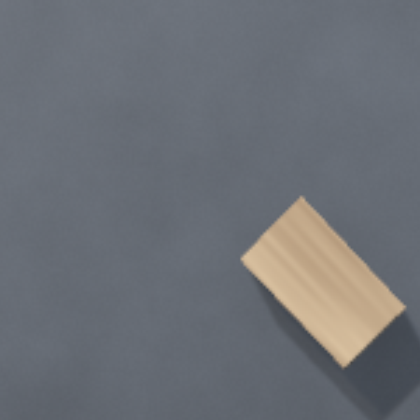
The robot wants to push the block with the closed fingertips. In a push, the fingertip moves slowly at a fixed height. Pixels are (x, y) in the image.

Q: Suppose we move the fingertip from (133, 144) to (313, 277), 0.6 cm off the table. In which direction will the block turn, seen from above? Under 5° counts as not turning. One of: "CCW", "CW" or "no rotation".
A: no rotation
